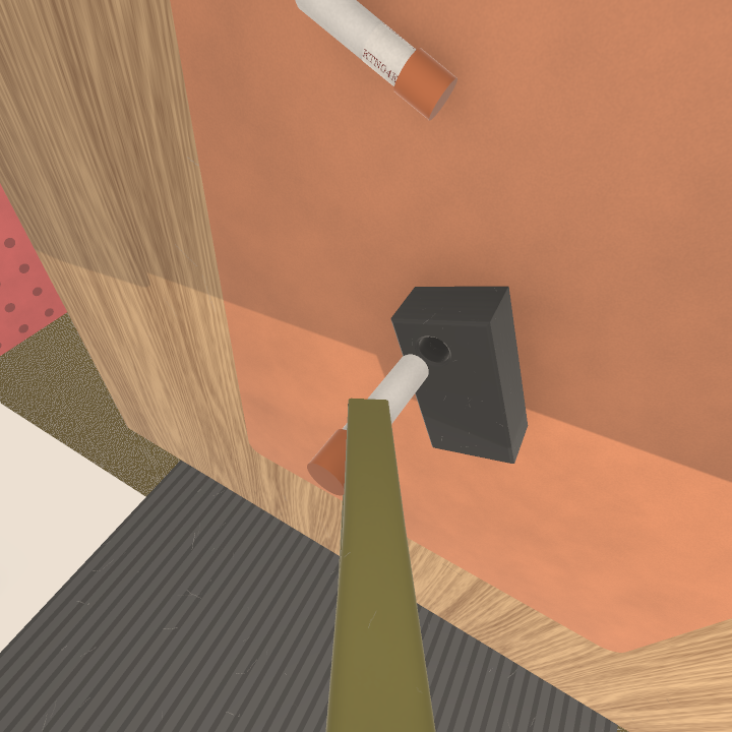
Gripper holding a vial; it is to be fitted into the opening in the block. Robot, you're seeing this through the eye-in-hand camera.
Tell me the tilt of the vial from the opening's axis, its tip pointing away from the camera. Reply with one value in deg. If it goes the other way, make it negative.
-3
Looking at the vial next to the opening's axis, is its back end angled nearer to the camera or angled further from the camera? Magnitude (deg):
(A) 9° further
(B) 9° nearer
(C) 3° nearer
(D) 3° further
D
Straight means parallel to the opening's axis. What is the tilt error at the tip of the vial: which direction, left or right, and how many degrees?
Right, 5°
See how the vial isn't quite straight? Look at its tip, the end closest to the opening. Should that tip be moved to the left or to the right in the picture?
Left
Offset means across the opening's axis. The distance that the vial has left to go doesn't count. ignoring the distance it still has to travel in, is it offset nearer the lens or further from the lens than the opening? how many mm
nearer the lens, 11.8 mm
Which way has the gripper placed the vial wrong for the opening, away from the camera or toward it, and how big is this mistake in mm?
Toward the camera, 11.8 mm.
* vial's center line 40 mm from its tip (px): [343, 456]
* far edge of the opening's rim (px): [426, 361]
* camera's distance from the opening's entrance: 17.0 cm
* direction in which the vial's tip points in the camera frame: [0.55, -0.62, 0.55]
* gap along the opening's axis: 20.4 mm
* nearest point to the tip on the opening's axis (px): [410, 388]
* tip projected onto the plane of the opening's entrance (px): [439, 328]
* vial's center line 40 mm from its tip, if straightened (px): [355, 460]
